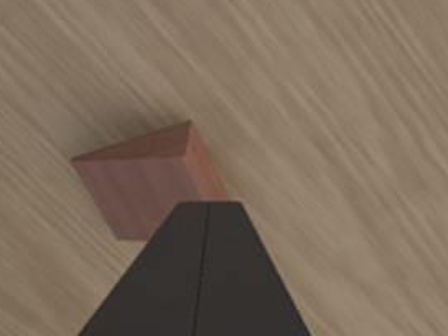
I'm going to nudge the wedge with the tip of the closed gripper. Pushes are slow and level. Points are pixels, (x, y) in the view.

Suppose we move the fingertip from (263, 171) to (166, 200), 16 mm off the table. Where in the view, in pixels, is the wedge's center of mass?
(166, 188)

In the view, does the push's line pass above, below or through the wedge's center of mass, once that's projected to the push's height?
Through it

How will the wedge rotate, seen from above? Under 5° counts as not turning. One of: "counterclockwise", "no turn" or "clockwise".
no turn
